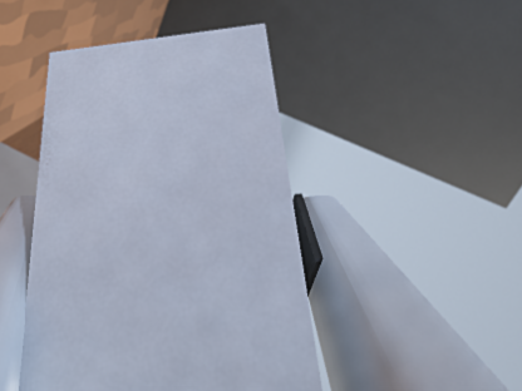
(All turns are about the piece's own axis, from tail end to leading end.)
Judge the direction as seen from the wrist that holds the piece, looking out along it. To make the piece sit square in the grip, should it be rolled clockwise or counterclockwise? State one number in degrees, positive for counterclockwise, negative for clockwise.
-13
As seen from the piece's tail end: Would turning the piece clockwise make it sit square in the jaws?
yes
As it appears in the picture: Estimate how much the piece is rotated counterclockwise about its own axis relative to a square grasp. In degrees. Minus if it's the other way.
+13
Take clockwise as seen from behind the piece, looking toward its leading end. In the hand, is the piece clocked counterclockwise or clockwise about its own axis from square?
counterclockwise
